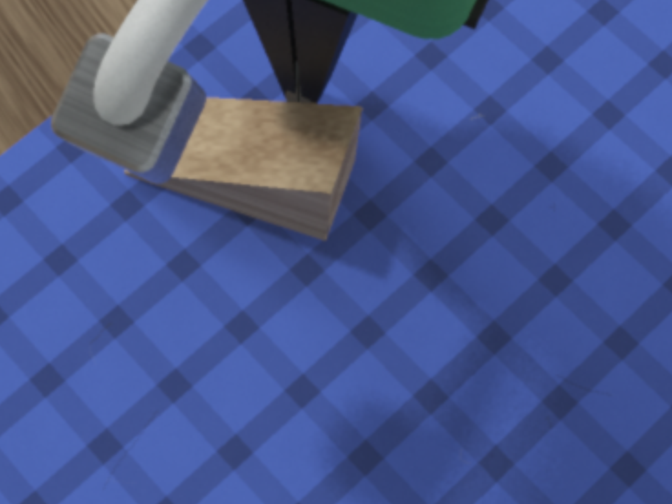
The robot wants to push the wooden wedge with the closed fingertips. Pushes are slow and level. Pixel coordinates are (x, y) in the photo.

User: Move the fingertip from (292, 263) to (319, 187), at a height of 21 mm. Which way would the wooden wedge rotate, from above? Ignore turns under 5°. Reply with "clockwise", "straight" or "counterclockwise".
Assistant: counterclockwise

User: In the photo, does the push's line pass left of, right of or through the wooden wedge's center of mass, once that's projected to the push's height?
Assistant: Right of it

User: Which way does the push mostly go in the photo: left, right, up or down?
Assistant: up
